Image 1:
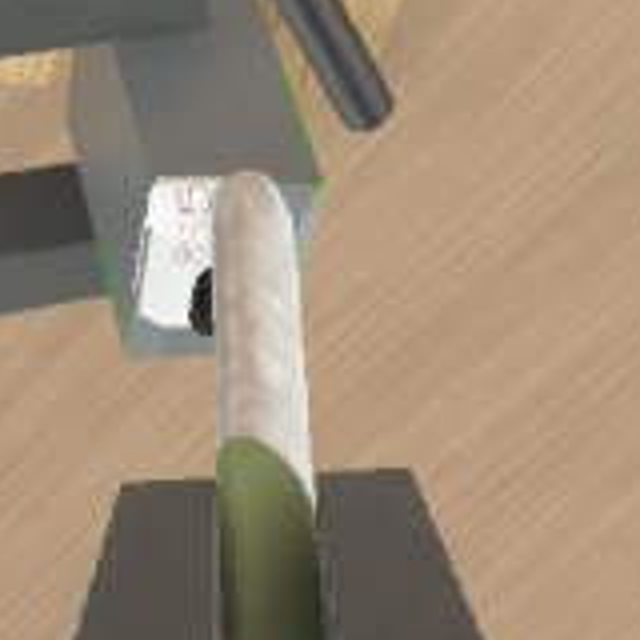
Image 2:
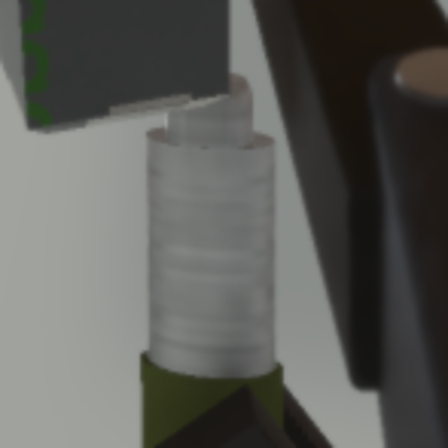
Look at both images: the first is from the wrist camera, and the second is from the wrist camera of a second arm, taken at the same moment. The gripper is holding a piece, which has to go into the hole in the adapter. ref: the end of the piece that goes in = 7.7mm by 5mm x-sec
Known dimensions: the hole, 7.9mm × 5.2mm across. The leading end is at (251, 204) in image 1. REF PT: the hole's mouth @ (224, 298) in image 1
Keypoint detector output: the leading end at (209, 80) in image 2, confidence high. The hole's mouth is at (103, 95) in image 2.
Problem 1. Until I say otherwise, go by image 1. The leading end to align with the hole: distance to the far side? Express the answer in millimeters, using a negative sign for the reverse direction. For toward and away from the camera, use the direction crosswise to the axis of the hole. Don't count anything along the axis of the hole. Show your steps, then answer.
Image 1: leading end at (251, 204), hole at (224, 298)
Image 2: leading end at (209, 80), hole at (103, 95)
Let g be the gap along the axis, d the offset away from image 1's camera, and s the offset to the right in image 1
s ≈ 3.9 mm
In image 1 it looks -5.9 mm out along the axis: 0.71 g + 0.7 d - 0.01 s = -5.9
In image 2 it looks 9.3 mm across the axis (right is positive): -0.99 d + 0.15 s = 9.3
Solving: g = 0.4 mm, d = -8.8 mm
=> 8.8
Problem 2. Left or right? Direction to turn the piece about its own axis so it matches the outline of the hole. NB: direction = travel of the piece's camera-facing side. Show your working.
Across its leading end, its midline runs from (222, 211) to (280, 196)
Matched to the hole, that would run from (221, 201) to (281, 207)
So it's rolled about 27° left
=> right
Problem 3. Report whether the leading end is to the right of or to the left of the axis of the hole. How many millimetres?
right, 3.9 mm
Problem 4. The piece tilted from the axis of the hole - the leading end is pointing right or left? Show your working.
Leading end at (251, 204)
30 mm back along its center line: (269, 539)
If it were straight, that would be at (353, 520)
The difference has a component of 85.5 px left
At about 15.97 px/mm, that's 85.5 / 15.97 = 5.4 mm
Its back end leans asin(5.4 / 30) = 10° that way, so its leading end points right
=> right
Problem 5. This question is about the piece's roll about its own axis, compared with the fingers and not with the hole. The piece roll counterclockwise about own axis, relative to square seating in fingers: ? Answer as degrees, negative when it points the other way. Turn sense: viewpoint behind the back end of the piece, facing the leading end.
16
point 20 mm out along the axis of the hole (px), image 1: (283, 497)
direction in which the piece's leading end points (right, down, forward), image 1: [-0.05, -0.80, 0.60]
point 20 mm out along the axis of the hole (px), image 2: (112, 289)
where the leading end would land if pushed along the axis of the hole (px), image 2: (209, 74)
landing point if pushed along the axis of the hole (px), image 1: (249, 199)
